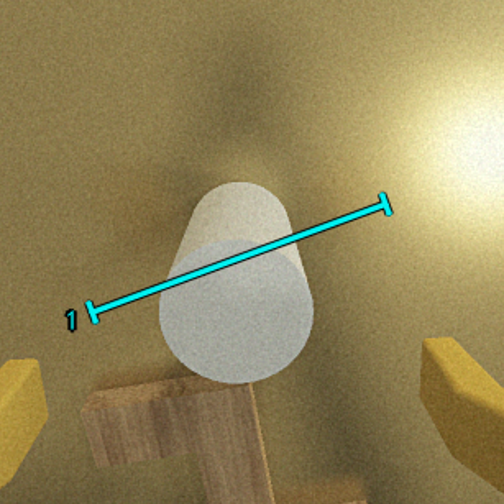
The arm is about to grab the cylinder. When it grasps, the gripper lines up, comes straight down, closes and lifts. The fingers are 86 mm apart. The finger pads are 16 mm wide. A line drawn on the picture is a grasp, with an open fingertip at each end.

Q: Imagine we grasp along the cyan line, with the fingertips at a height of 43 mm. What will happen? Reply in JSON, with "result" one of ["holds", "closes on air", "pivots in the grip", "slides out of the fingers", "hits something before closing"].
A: {"result": "holds"}
